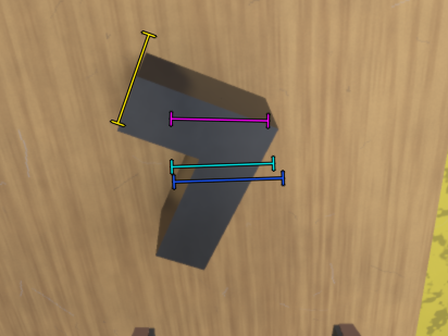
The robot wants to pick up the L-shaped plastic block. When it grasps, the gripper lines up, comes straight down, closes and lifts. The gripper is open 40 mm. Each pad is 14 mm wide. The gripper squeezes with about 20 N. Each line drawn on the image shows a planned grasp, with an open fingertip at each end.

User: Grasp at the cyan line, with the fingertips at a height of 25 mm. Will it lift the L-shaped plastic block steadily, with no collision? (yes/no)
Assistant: yes
